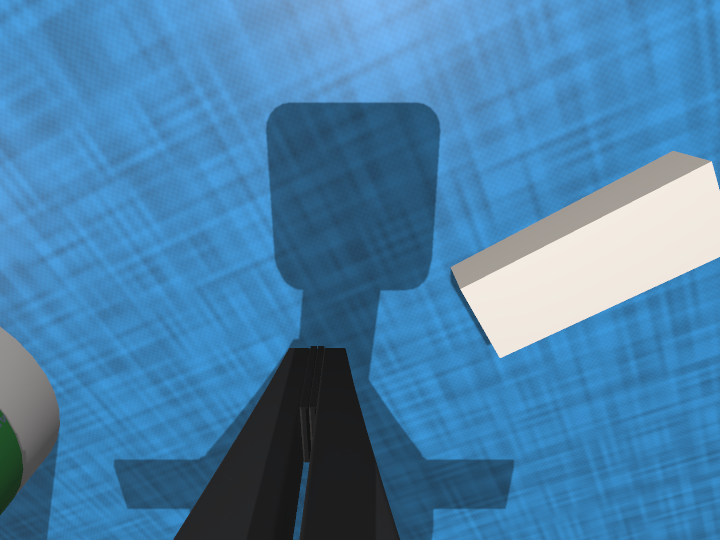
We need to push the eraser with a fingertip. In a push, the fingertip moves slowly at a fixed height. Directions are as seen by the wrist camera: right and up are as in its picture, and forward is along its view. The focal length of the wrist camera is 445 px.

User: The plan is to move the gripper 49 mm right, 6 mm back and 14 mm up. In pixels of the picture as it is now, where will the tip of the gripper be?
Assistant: (531, 315)

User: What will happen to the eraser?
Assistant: It slides, and turns counterclockwise by about 10° (seen from above).
